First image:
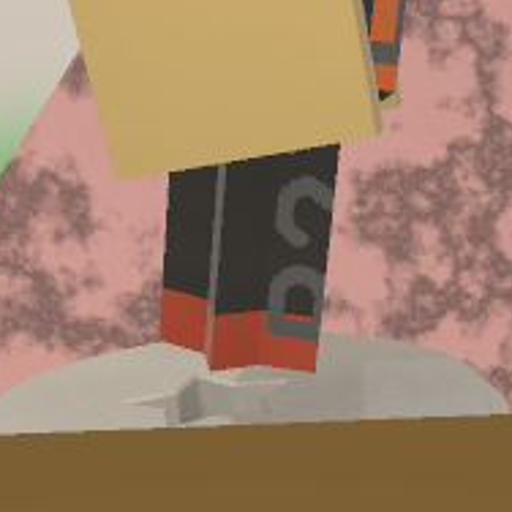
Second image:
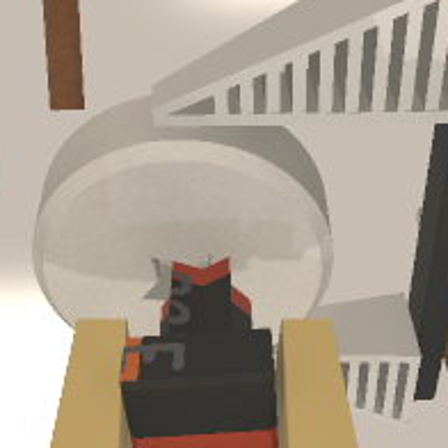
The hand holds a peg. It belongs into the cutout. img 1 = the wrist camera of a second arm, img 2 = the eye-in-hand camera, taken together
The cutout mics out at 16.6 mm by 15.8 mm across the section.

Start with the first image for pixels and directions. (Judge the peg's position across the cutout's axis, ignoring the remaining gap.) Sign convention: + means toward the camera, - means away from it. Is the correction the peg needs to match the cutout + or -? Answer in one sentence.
The correction is -.
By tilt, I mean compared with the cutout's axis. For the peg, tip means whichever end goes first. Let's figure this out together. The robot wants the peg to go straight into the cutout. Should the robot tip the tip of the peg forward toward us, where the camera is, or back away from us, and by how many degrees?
Forward toward us, 2 degrees.
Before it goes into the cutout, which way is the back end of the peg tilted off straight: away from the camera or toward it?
The back end is tilted 2° toward the camera.
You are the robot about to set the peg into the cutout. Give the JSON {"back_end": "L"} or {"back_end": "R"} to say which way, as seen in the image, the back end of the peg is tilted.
{"back_end": "R"}
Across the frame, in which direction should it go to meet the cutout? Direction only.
left
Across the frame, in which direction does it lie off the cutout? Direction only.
right
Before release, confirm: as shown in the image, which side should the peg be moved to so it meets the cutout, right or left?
Left
